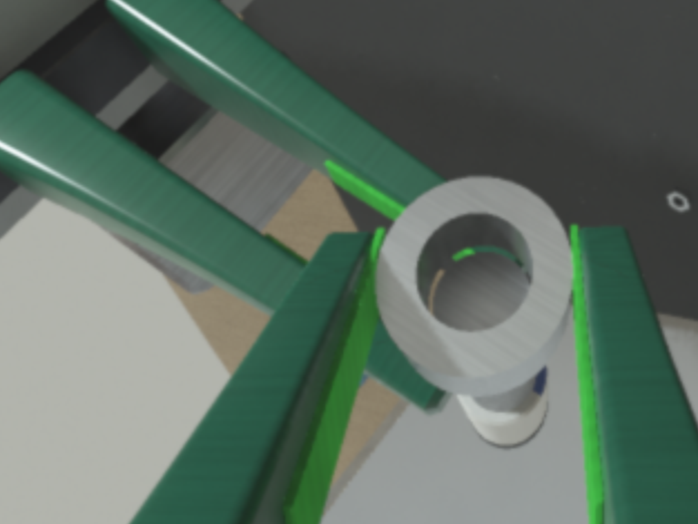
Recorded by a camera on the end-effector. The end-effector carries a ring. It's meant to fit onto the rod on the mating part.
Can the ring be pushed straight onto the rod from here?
Yes. It's lined up and straight, so guide it straight on.
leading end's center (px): [482, 298]
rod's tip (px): [482, 301]
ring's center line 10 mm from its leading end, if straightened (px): [476, 275]
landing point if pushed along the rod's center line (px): [482, 301]
